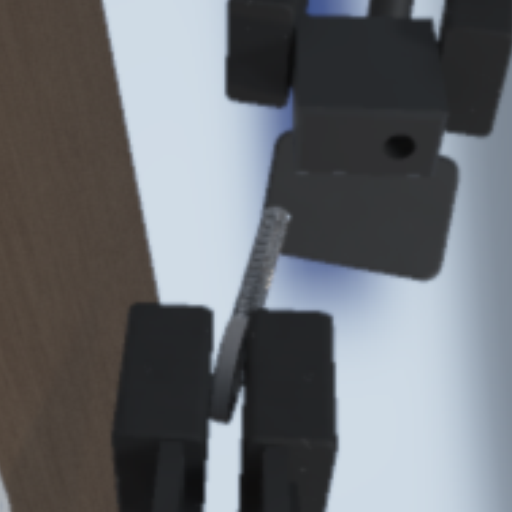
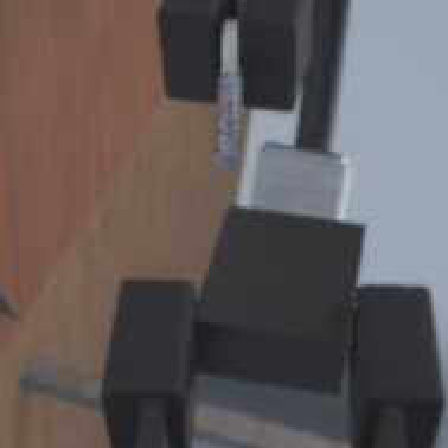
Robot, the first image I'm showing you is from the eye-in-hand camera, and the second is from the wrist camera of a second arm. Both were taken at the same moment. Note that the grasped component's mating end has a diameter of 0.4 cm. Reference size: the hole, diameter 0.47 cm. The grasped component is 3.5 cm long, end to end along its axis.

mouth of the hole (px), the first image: (399, 146)
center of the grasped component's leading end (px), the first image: (276, 215)
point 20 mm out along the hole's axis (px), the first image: (410, 247)
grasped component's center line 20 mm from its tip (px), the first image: (245, 320)
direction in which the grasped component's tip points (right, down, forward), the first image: [0.24, -0.70, 0.67]
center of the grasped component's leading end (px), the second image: (226, 162)
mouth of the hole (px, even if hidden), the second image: (324, 243)
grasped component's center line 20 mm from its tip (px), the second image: (230, 85)
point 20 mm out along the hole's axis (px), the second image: (341, 159)
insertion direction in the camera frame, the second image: [-0.18, 0.70, -0.69]
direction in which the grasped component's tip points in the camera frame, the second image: [0.01, 0.71, -0.70]
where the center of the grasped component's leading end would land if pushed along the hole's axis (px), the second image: (215, 197)
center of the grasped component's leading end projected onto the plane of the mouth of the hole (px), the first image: (276, 176)
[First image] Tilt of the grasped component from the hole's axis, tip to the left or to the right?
right
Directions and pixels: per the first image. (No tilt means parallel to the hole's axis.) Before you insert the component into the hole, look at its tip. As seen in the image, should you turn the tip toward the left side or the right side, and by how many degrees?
The left side, 11 degrees
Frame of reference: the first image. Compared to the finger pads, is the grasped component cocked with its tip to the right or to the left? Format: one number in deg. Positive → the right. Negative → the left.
11
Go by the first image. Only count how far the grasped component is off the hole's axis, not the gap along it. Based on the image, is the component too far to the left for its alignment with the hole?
Yes
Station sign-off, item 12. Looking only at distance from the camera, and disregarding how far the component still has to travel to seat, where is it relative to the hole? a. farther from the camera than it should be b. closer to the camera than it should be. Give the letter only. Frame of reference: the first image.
a
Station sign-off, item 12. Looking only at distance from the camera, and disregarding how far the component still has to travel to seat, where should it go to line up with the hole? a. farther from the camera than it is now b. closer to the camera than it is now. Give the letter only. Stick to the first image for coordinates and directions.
b
